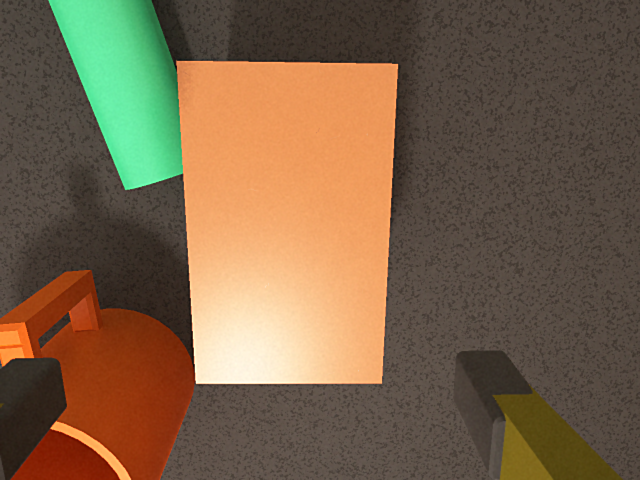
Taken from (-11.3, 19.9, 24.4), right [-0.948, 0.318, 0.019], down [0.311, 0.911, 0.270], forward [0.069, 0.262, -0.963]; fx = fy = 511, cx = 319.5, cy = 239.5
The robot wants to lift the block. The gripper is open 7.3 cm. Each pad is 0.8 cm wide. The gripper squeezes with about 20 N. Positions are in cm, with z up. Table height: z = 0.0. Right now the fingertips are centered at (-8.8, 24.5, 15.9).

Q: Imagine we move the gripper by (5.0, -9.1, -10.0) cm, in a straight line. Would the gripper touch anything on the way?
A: Yes.
